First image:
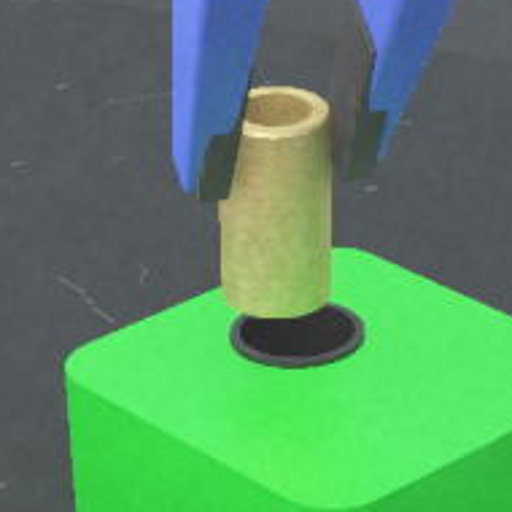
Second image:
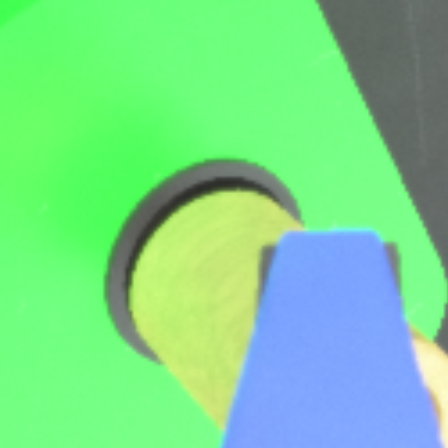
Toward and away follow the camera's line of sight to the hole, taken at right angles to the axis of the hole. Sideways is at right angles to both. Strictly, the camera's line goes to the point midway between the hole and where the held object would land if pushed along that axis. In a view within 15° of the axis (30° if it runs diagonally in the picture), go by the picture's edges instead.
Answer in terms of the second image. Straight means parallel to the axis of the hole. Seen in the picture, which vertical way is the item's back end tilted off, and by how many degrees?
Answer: Down, 2°
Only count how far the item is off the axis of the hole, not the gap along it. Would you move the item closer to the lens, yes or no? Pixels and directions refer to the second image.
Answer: No
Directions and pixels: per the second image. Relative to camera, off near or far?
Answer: Near
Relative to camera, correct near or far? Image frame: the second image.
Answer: Far
